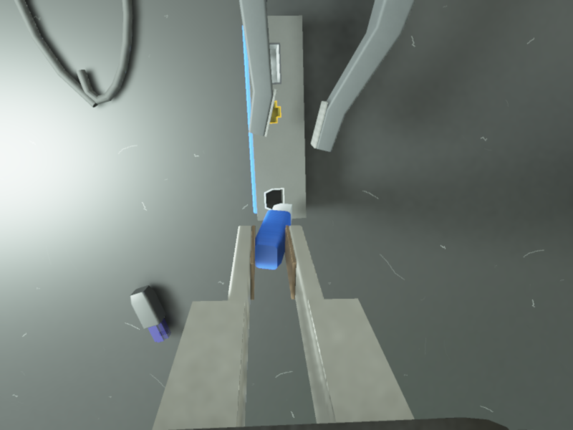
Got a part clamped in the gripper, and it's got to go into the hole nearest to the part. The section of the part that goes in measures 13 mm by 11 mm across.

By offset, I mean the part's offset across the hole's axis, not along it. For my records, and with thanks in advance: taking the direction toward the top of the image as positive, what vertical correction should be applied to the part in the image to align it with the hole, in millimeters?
+5.7 mm

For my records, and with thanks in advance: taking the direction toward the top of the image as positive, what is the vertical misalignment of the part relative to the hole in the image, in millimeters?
-5.7 mm

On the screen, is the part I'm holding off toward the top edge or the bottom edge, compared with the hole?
bottom

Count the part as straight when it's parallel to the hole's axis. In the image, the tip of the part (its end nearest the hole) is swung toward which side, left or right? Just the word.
right

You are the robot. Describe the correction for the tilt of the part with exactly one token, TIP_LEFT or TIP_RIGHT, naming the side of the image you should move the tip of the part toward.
TIP_LEFT

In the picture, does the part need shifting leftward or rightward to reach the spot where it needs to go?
It needs shifting leftward.

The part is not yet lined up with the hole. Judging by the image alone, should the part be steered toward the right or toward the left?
Toward the left

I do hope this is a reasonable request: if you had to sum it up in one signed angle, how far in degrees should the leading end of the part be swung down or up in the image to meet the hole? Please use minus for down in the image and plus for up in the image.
-12.9°

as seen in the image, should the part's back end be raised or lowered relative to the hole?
it should be raised.

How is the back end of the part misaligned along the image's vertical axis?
Tilted down
